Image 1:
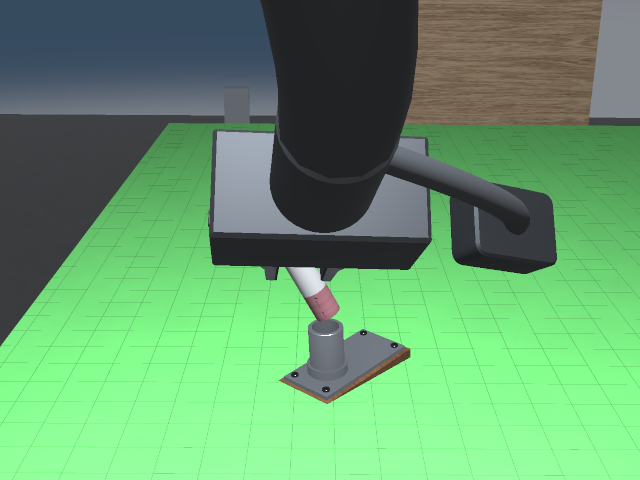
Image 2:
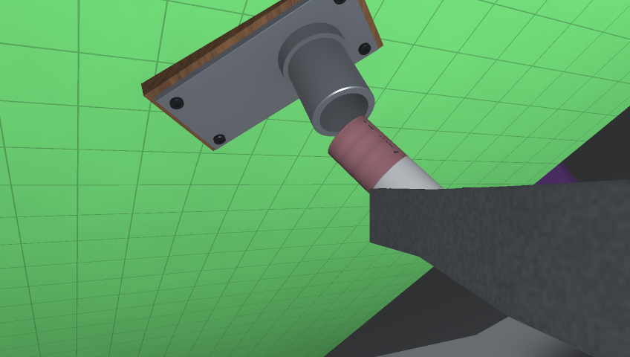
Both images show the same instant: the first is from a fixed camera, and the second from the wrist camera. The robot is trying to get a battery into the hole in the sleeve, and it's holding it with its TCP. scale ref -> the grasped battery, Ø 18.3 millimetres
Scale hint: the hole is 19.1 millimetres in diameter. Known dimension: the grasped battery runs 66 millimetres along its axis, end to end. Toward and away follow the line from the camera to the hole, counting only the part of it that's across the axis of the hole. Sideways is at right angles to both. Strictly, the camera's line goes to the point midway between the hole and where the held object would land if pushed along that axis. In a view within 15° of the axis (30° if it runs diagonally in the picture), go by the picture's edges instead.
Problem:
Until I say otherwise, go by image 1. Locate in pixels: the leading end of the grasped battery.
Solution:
(328, 313)
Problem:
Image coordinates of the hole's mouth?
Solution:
(325, 326)
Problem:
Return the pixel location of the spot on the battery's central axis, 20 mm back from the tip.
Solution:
(314, 290)
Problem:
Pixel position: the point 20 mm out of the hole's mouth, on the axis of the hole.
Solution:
(324, 300)
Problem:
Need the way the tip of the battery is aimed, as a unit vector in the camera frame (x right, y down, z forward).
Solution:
[0.47, 0.81, 0.34]
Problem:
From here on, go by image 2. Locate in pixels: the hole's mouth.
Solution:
(344, 113)
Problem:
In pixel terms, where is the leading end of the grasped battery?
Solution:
(346, 134)
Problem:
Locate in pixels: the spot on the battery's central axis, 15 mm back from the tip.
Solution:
(376, 163)
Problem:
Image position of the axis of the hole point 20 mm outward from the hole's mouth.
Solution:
(366, 153)
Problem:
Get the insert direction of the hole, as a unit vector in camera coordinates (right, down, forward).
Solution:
[-0.34, -0.77, 0.54]
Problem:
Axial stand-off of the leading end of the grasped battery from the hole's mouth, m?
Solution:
0.0091 m
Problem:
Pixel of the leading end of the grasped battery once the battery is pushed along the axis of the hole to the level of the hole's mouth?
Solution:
(336, 117)
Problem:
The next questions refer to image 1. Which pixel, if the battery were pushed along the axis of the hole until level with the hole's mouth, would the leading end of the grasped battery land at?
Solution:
(328, 324)
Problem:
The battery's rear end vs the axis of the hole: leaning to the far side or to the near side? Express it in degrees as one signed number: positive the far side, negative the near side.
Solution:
1
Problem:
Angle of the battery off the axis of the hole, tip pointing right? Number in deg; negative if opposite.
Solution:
25
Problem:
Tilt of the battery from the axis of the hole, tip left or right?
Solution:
right
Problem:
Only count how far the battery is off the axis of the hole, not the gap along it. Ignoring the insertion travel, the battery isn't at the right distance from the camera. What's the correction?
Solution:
Bring it closer to the camera.
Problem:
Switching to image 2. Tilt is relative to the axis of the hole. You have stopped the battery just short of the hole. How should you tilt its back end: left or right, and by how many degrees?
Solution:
Left, 18°
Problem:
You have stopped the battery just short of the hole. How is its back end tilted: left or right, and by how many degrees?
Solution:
Right, 18°
